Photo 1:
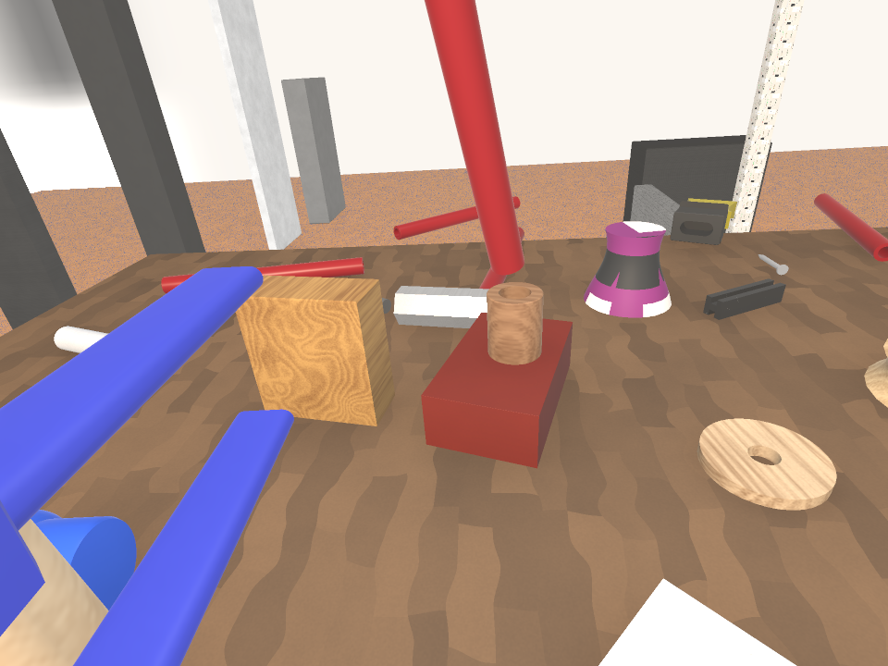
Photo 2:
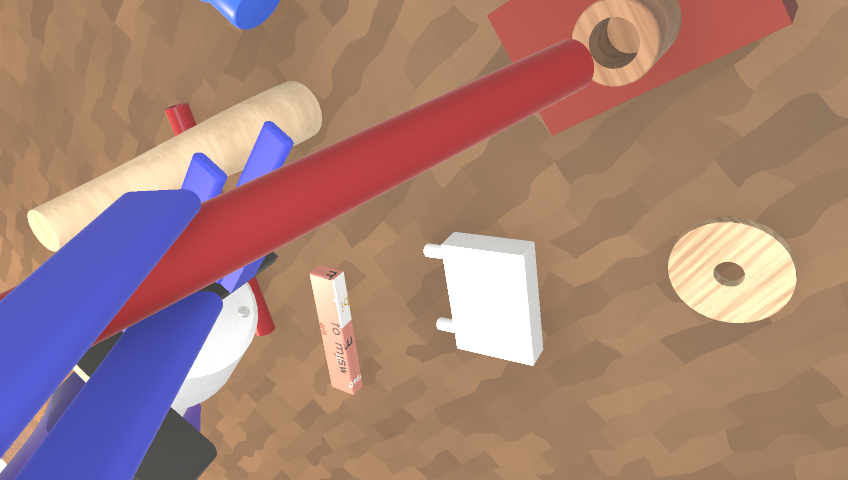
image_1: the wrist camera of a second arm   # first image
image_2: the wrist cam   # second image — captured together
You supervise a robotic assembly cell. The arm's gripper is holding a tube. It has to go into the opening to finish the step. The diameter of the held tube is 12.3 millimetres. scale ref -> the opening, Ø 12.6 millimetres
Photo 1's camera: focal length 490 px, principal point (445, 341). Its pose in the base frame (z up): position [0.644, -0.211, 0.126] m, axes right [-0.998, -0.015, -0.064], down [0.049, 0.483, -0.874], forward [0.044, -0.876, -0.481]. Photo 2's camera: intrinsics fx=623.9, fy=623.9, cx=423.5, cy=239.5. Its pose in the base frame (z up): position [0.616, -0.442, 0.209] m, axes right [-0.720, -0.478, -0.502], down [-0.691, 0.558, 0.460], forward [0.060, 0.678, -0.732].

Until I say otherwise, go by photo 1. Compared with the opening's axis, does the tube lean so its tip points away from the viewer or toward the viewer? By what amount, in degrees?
16 deg away
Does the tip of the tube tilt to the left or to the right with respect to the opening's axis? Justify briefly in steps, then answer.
Tip at (507, 264)
50 mm back along its center line: (478, 129)
If it were straight, that would be at (507, 113)
The difference has a component of 27.8 px to the left
At about 3.29 px/mm, that's 27.8 / 3.29 = 8.4 mm
Its back end leans asin(8.4 / 50) = 10° that way, so its tip points to the right
So: Right
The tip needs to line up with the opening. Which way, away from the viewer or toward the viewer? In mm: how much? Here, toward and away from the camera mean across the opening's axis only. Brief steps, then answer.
Photo 1: tip at (507, 264), opening at (514, 292)
Photo 2: tip at (572, 64), opening at (613, 43)
Let g be the gap along the axis, d the offset away from photo 1's camera, and s the offset to the right in photo 1
s ≈ -2.6 mm
In photo 1 it looks 10.2 mm out along the axis: 0.92 g + 0.4 d = 10.2
In photo 2 it looks 10.1 mm out along the axis: 0.33 g - 0.94 d - 0.06 s = 10.1
Solving: g = 13.6 mm, d = -5.8 mm
So: 5.8 mm away
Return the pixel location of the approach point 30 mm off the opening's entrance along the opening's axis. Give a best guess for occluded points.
(515, 215)
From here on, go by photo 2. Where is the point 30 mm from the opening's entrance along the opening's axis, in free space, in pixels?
(574, 75)
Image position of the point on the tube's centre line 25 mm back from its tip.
(501, 99)
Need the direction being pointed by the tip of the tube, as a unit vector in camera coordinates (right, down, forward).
[0.74, -0.44, 0.51]
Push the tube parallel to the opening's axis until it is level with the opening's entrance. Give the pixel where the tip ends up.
(589, 51)
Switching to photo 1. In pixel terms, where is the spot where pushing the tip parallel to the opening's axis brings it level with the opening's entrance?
(507, 298)
